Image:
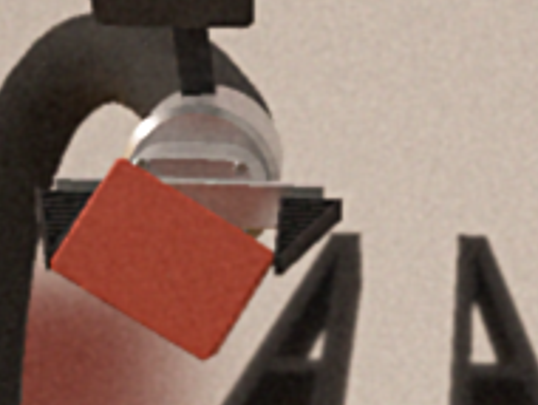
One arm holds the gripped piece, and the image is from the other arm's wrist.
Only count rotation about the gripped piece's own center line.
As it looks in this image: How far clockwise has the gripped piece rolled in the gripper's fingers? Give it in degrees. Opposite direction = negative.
31
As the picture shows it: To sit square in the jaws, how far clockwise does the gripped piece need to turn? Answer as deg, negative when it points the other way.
-31
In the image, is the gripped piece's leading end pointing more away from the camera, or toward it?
Toward
